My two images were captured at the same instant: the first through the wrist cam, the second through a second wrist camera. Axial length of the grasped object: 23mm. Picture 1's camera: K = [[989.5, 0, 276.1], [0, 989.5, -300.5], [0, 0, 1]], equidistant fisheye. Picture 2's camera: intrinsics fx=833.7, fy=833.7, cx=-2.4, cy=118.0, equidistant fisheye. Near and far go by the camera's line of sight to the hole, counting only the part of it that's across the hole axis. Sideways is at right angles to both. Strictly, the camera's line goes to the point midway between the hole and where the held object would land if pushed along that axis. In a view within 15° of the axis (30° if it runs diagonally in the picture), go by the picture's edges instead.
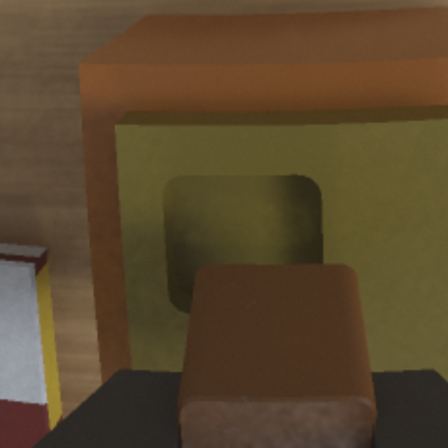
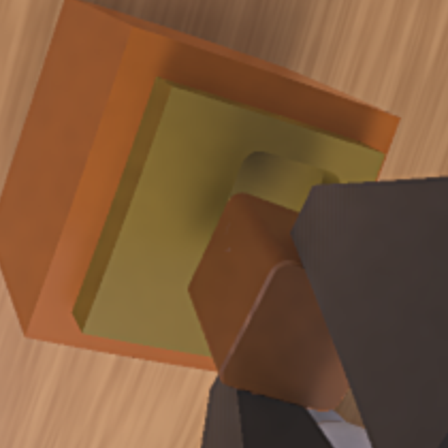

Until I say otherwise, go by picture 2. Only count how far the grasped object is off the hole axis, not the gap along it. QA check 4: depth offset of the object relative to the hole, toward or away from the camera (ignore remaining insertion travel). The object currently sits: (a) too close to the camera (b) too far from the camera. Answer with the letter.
a

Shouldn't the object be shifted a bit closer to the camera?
No

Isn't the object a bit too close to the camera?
Yes

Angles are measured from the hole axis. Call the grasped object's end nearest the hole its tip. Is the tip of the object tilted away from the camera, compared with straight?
Yes

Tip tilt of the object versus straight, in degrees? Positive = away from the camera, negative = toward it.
+8°

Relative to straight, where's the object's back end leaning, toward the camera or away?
It's leaning toward the camera.

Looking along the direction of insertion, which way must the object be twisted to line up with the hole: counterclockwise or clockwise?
counterclockwise

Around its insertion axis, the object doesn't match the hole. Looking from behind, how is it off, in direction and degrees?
Clockwise by 2°

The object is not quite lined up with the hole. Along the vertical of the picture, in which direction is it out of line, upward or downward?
Downward

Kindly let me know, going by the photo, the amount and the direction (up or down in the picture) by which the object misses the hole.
Down, 6.0 mm

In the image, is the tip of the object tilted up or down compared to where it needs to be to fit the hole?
up
